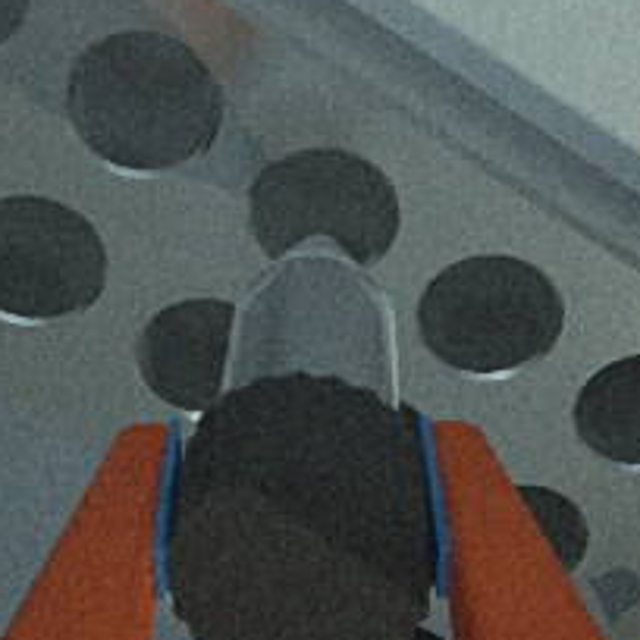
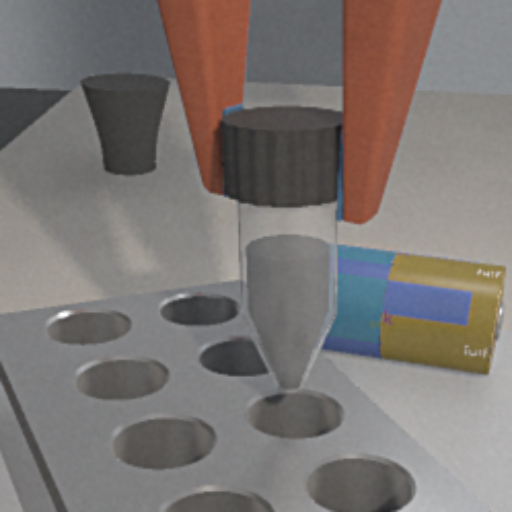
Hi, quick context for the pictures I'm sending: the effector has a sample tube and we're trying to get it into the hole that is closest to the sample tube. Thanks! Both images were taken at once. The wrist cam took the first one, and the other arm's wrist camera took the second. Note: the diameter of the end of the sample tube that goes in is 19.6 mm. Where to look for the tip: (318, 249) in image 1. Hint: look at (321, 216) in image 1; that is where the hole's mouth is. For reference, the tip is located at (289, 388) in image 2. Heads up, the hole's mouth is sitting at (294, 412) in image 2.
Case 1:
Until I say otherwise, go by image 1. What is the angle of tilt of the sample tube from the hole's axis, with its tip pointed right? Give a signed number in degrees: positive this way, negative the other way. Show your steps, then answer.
Tip at (318, 249)
50 mm back along its center line: (300, 525)
If it were straight, that would be at (329, 531)
The difference has a component of 28.3 px left
At about 10.52 px/mm, that's 28.3 / 10.52 = 2.7 mm
Its tail end leans asin(2.7 / 50) = 3° that way, so its tip points right
Final answer: 3
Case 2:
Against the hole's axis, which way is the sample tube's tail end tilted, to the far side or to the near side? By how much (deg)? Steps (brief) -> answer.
If it were straight, the sample tube would be seen about 32° from end-on
It's seen about 31° from end-on
Its tail end leans 32 - 31 = 1° to the near side, so its tip points to the far side
Final answer: 1° to the near side
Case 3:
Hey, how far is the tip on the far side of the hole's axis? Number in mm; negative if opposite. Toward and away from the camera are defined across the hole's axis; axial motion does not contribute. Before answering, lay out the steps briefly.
Image 1: tip at (318, 249), hole at (321, 216)
Image 2: tip at (289, 388), hole at (294, 412)
Let g be the gap along the axis, d the offset away from image 1's camera, and s the offset to the right in image 1
s ≈ -0.5 mm
In image 1 it looks 4.4 mm out along the axis: 0.5 g + 0.86 d = 4.4
In image 2 it looks 5.0 mm out along the axis: 0.87 g - 0.45 d - 0.22 s = 5.0
Solving: g = 6.4 mm, d = 1.4 mm
Final answer: 1.4
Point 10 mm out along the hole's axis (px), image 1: (322, 255)
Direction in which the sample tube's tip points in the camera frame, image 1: [0.06, -0.35, 0.93]
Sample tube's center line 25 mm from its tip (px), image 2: (288, 277)
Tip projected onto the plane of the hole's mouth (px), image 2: (288, 414)
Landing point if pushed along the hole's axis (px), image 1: (317, 225)
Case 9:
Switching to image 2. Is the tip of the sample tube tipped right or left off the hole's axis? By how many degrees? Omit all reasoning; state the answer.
2° right
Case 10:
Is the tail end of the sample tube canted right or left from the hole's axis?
Left
